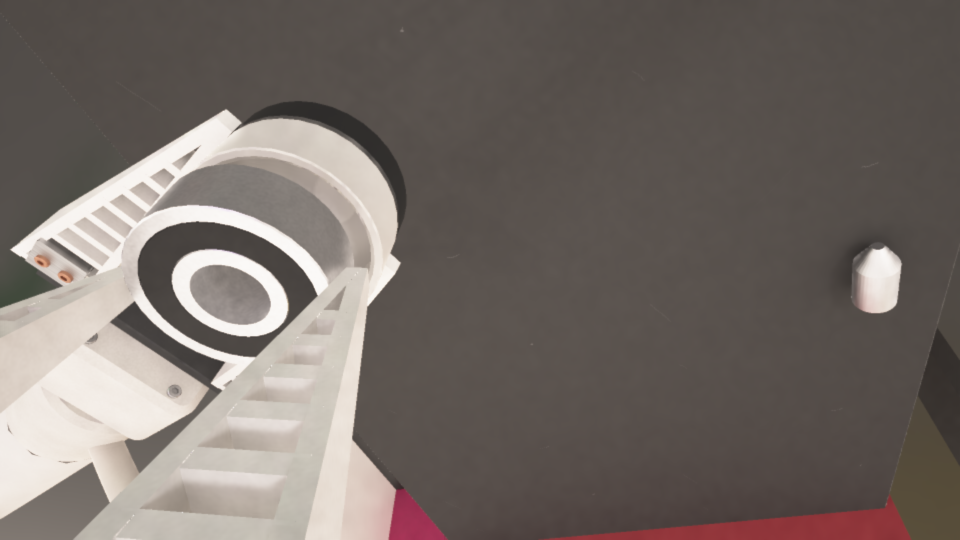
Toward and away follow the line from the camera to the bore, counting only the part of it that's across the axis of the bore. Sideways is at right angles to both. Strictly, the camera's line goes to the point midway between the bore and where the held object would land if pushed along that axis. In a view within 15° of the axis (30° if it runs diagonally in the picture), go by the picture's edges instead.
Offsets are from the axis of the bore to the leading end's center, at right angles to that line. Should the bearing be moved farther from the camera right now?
Yes

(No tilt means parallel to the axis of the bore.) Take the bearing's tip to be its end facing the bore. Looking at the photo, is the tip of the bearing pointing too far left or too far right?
It's pointing too far left.

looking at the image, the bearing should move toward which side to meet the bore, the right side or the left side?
the right side

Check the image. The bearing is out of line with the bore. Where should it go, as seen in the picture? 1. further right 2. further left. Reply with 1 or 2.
1
